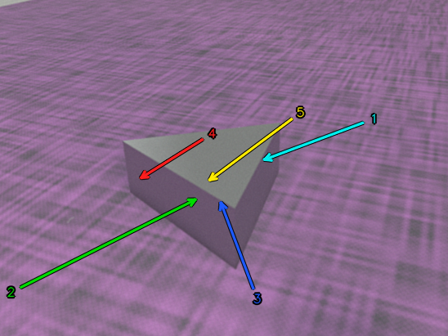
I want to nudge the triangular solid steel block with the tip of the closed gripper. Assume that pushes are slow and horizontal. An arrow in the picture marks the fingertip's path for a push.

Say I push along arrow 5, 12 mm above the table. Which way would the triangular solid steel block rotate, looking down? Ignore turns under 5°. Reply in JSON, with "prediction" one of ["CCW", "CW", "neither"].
{"prediction": "CW"}
